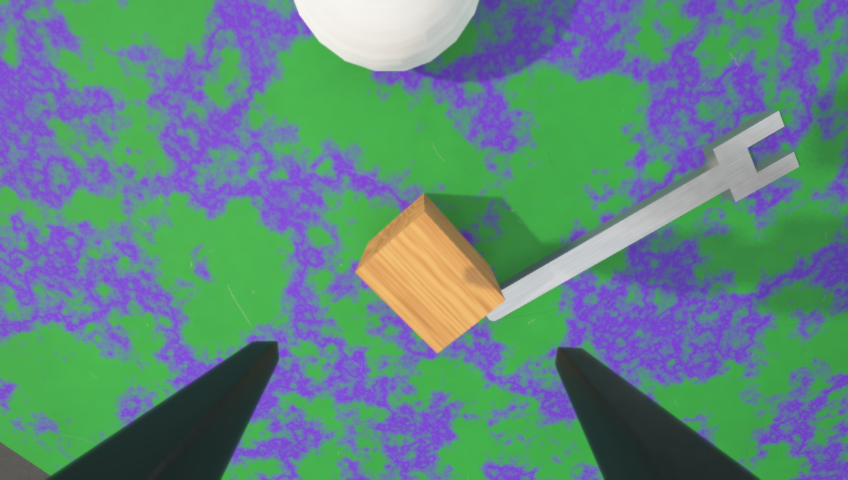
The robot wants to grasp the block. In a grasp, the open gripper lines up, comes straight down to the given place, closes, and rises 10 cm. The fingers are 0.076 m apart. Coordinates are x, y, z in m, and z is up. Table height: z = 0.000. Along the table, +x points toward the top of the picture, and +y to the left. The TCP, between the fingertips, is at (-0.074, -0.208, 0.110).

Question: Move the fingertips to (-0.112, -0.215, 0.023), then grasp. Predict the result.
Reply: It slips out as the fingers close.

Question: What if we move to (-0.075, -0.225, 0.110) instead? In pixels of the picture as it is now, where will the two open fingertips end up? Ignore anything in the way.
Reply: (339, 353) and (616, 358)

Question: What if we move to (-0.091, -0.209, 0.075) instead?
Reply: (317, 340) and (523, 344)
